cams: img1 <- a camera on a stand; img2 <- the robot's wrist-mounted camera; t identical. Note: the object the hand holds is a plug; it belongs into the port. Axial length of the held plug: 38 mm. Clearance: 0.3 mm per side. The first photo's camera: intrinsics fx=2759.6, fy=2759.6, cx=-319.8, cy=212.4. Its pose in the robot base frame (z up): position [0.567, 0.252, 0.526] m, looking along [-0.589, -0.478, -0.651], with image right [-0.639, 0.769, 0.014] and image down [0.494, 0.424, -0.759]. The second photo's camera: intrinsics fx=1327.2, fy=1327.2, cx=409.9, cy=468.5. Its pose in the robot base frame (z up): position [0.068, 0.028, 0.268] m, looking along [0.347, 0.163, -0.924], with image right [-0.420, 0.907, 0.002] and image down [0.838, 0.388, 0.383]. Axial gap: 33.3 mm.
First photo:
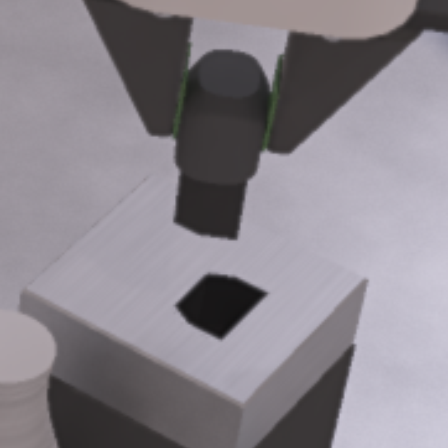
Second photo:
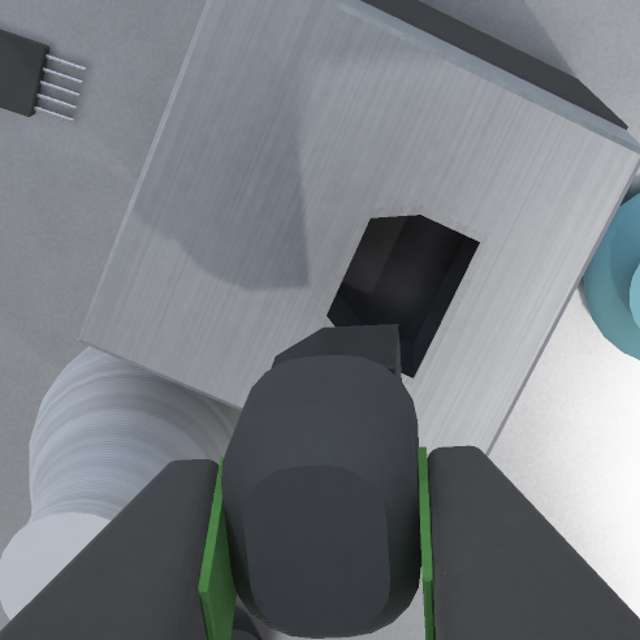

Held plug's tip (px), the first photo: (207, 207)
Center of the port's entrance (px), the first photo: (218, 302)
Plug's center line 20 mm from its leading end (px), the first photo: (219, 138)
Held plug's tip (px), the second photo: (342, 412)
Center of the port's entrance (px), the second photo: (397, 289)
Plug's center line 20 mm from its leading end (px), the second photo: (330, 477)
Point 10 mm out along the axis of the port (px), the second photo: (397, 309)
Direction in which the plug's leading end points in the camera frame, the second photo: [0.01, -0.38, 0.93]
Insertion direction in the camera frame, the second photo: [0.00, -0.38, 0.92]
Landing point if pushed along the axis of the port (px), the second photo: (352, 331)
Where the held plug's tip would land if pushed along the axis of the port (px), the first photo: (188, 314)

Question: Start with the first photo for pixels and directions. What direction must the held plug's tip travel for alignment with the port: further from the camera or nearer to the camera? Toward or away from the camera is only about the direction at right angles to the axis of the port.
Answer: Further

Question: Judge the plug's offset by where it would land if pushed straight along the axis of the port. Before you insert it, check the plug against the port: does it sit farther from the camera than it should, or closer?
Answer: Closer

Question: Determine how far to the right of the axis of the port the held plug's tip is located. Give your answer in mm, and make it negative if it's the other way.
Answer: -6.3

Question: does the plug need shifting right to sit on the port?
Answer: yes

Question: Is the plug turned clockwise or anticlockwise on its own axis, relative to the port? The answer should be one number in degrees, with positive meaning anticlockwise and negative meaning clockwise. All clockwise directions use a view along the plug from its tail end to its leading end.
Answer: 28

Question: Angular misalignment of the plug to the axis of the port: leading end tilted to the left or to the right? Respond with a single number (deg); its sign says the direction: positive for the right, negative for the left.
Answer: 1

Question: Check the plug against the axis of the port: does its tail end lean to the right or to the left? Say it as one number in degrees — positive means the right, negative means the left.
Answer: -1

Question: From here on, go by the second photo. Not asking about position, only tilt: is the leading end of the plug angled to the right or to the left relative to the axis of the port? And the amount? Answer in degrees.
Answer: 1° right

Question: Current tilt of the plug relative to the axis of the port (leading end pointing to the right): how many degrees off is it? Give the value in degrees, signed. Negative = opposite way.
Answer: 1

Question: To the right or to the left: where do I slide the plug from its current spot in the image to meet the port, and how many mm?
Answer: To the right, 5.8 mm

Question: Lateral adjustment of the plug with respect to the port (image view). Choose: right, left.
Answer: Right
